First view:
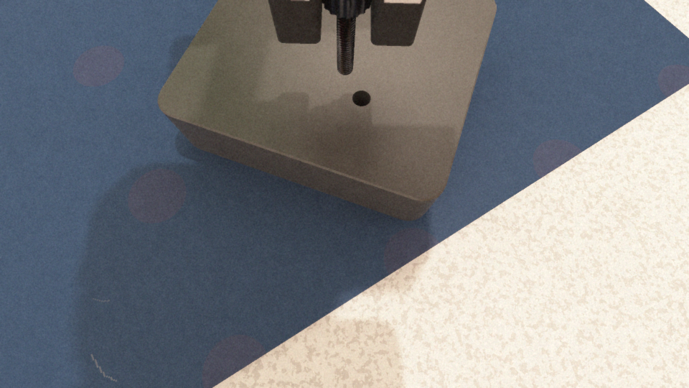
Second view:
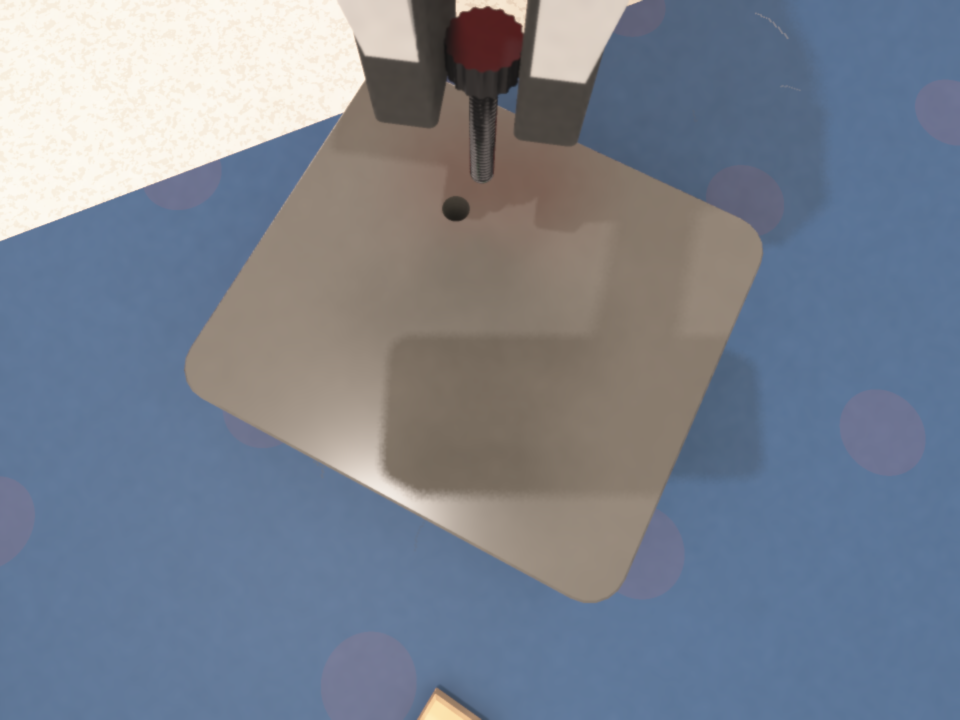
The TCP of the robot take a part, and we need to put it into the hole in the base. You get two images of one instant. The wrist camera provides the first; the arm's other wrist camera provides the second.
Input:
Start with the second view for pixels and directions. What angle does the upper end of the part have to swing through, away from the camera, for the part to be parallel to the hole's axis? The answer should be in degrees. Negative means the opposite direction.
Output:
-4
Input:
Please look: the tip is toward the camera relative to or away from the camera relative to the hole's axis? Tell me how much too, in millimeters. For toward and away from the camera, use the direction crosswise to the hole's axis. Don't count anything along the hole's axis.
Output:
toward, 0.5 mm
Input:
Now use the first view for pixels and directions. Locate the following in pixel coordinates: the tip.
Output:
[345, 68]
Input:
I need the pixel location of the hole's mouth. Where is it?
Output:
[361, 98]
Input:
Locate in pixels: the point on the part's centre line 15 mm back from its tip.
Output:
[346, 23]
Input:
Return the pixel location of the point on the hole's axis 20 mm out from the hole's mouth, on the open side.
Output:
[365, 46]
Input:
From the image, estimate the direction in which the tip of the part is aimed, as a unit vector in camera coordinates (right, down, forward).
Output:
[-0.01, 0.26, 0.96]
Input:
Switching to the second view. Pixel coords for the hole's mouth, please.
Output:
[456, 208]
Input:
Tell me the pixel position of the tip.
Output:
[481, 173]
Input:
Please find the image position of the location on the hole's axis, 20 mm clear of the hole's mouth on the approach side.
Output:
[451, 143]
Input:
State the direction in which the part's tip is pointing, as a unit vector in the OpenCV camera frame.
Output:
[-0.01, 0.26, 0.96]
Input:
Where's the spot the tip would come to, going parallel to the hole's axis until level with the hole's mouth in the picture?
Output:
[480, 211]
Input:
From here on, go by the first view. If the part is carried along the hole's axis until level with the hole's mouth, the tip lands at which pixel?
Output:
[345, 98]
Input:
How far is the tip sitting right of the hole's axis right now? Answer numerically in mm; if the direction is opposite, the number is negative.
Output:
-4.6
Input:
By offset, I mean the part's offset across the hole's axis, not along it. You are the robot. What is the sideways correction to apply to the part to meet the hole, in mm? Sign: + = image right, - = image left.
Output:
+4.6 mm
